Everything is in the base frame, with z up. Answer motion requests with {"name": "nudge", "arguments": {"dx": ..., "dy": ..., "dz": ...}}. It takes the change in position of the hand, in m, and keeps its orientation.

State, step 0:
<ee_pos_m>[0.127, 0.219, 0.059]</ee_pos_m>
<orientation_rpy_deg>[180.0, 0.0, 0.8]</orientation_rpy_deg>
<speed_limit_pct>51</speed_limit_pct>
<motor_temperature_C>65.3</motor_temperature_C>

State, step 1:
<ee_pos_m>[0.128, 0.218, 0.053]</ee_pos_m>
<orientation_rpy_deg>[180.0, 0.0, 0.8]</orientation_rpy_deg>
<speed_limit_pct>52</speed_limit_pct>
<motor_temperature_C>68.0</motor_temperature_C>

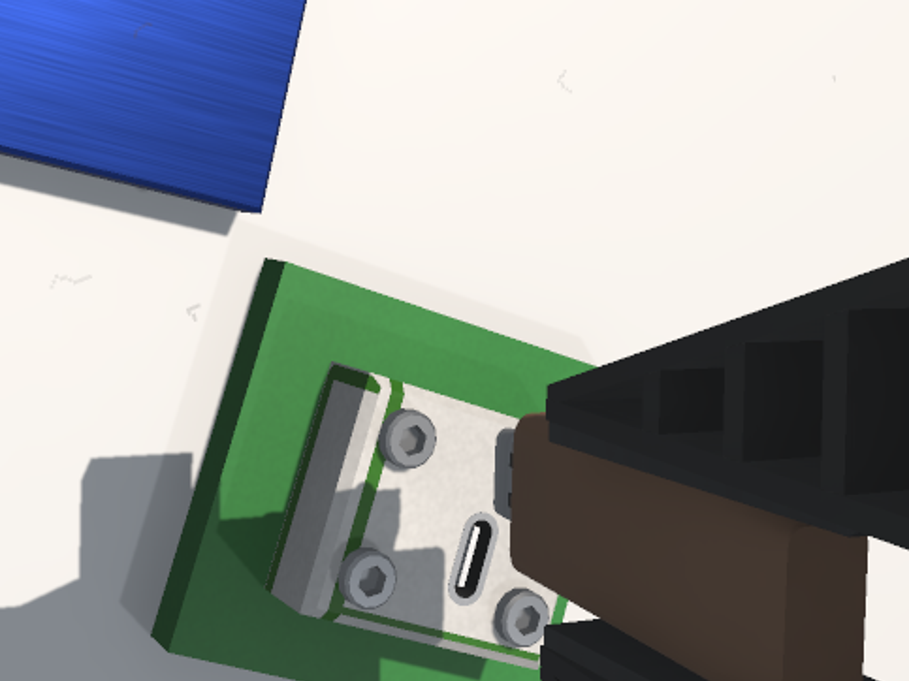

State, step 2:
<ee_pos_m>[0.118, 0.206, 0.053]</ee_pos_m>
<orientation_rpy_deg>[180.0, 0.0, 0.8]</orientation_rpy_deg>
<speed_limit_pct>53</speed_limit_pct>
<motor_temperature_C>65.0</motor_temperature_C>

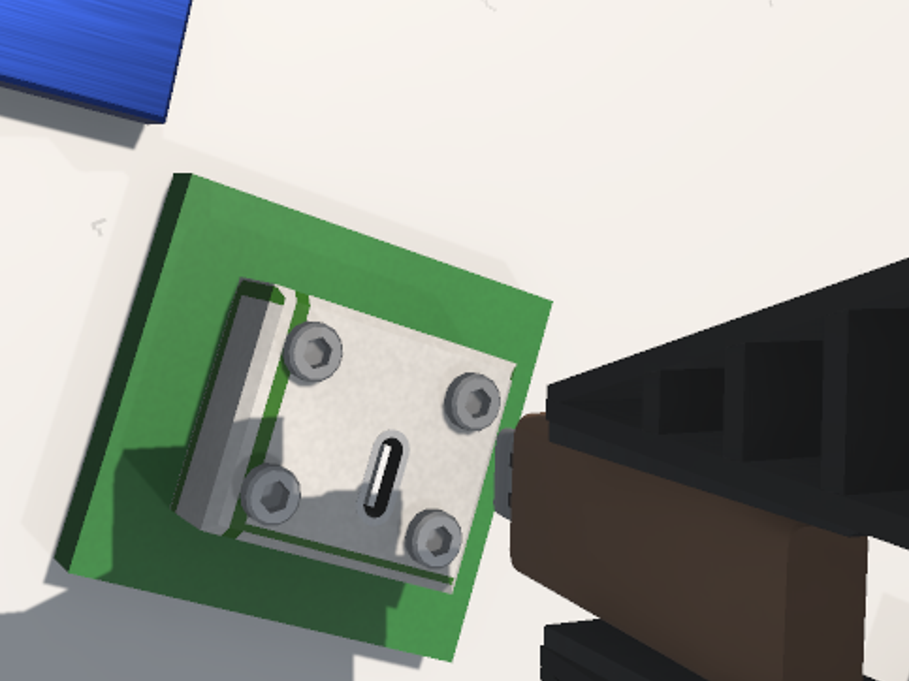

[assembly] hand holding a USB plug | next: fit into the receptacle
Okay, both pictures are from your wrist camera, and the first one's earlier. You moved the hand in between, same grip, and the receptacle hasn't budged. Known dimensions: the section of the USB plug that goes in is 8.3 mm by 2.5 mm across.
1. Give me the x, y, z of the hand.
[0.118, 0.206, 0.053]
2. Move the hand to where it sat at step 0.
{"name": "nudge", "arguments": {"dx": 0.009, "dy": 0.013, "dz": 0.006}}
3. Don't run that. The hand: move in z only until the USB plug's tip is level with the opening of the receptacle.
{"name": "nudge", "arguments": {"dx": 0.000, "dy": 0.000, "dz": -0.020}}
